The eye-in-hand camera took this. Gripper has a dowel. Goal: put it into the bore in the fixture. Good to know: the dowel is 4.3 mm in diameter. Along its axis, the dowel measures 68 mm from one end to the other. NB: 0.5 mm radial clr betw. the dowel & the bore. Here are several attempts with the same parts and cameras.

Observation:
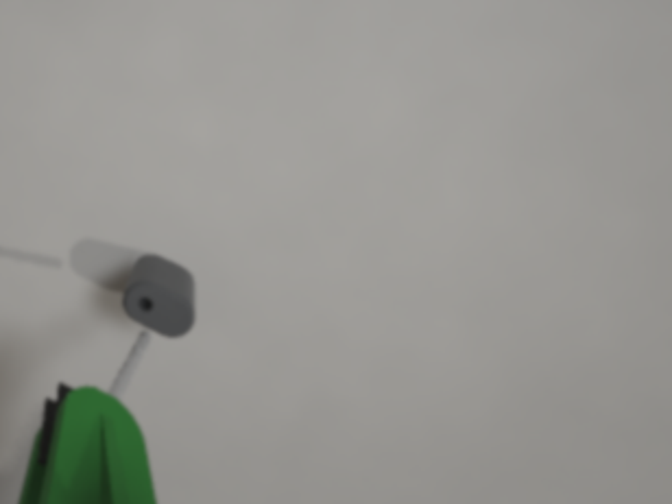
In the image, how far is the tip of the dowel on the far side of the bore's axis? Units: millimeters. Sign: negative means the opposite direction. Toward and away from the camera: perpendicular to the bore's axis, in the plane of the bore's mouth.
4.5
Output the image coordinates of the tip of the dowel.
(145, 336)

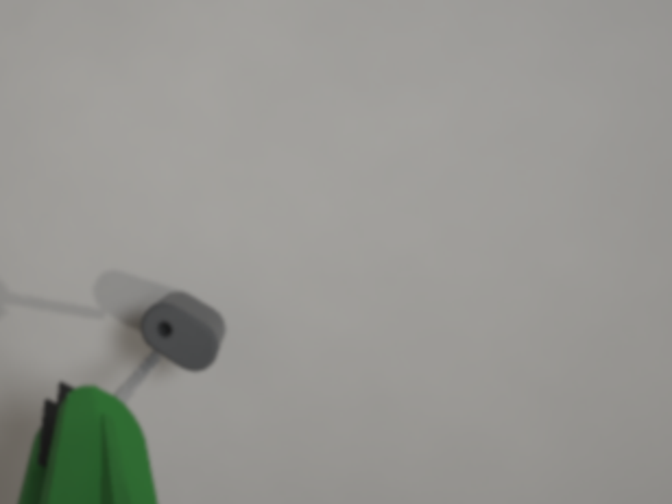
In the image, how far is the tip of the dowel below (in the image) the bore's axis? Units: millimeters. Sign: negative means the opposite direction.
9.2
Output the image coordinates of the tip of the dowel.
(154, 357)

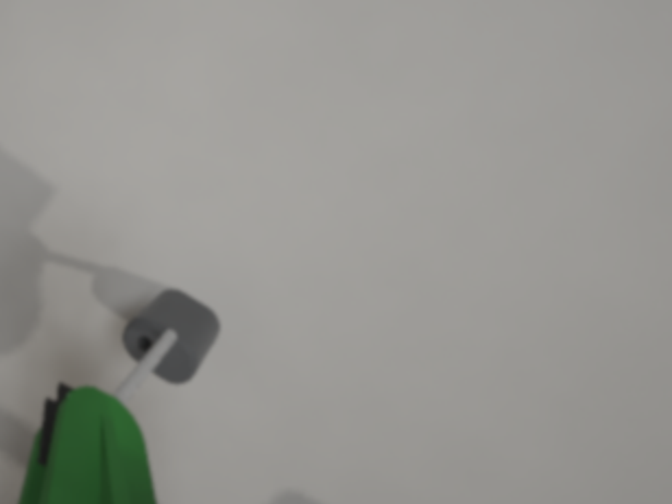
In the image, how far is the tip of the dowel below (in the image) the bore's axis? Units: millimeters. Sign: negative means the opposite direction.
-4.9
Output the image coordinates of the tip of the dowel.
(170, 335)

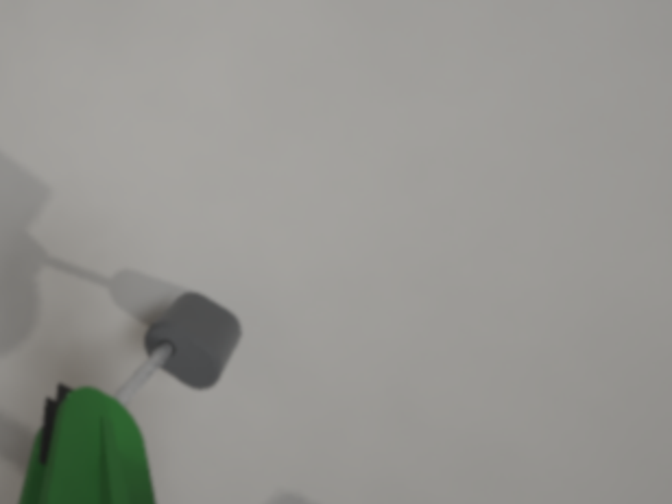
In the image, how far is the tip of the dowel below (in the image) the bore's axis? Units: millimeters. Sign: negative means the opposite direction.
-0.2
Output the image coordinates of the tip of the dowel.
(166, 348)

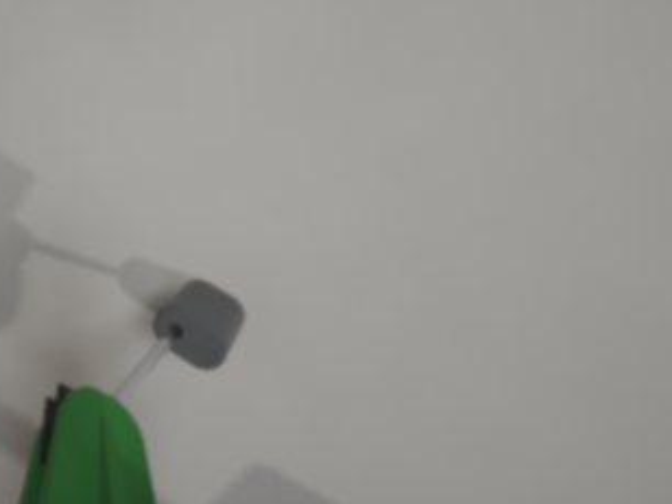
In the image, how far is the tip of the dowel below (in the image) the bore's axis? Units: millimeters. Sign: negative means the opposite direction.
0.0
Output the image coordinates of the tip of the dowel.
(164, 343)

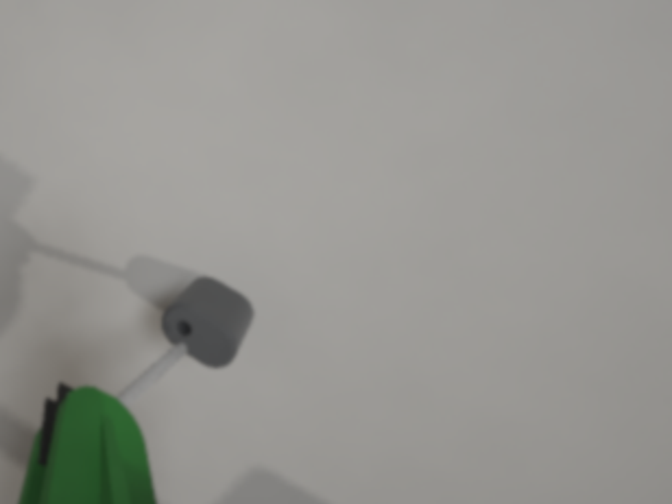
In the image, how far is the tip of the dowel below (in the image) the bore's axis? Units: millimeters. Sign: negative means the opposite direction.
2.4
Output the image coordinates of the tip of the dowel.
(181, 348)

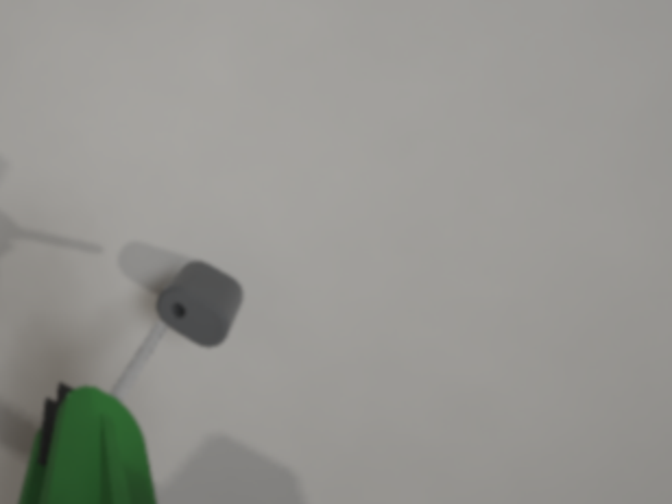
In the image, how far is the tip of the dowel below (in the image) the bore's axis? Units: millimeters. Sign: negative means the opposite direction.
-0.8
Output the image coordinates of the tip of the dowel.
(160, 326)
